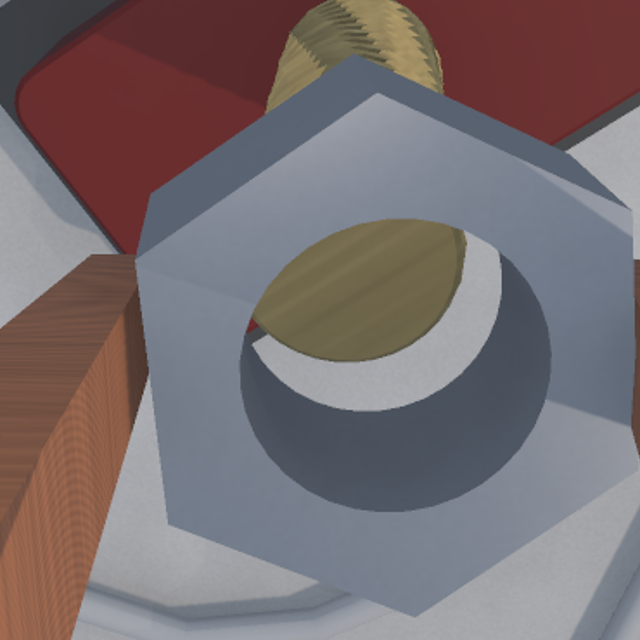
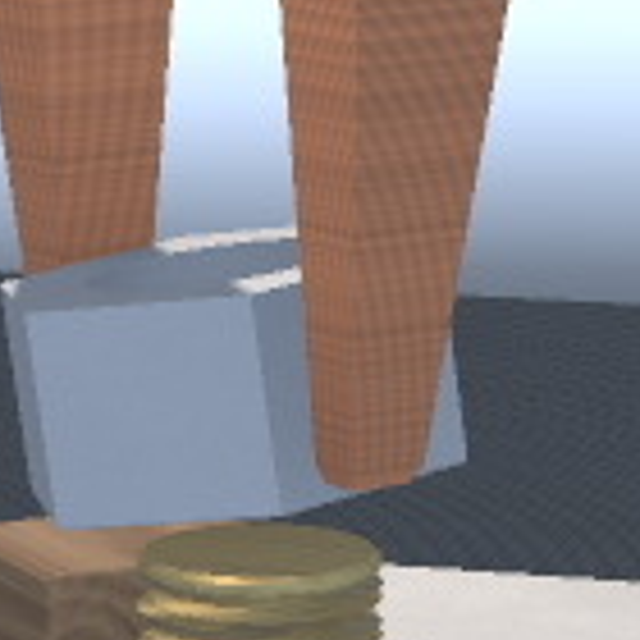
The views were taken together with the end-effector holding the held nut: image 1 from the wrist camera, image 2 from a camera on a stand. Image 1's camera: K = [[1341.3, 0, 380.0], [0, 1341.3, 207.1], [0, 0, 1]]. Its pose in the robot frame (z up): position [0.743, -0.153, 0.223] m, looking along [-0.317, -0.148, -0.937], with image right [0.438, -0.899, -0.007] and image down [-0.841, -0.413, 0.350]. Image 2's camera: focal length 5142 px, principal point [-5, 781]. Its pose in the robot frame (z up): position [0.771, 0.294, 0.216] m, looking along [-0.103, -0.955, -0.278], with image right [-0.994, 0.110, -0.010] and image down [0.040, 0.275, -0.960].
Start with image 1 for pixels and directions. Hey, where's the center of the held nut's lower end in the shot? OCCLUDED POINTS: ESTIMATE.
[371, 288]
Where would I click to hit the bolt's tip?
[345, 260]
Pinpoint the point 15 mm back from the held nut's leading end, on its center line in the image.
[389, 345]
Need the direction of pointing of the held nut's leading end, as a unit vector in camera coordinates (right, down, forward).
[-0.11, -0.26, 0.96]
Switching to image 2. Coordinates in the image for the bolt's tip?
[260, 549]
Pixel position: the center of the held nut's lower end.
[245, 477]
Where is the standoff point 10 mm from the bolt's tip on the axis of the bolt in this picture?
[260, 445]
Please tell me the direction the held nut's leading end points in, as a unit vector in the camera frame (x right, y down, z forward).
[0.15, 0.96, 0.23]
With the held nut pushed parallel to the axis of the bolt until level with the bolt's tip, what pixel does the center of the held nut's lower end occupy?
[245, 544]
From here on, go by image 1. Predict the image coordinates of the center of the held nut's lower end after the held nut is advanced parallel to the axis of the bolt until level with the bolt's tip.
[372, 261]
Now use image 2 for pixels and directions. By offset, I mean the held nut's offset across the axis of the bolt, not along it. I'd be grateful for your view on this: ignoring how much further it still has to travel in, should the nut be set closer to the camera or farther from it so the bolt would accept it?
closer
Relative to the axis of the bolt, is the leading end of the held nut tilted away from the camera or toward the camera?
toward
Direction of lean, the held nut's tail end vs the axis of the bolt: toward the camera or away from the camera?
away
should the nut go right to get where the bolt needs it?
yes
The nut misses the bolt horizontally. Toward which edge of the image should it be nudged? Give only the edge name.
right
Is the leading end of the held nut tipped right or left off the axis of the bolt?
right
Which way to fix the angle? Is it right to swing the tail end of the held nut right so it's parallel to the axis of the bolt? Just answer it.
yes
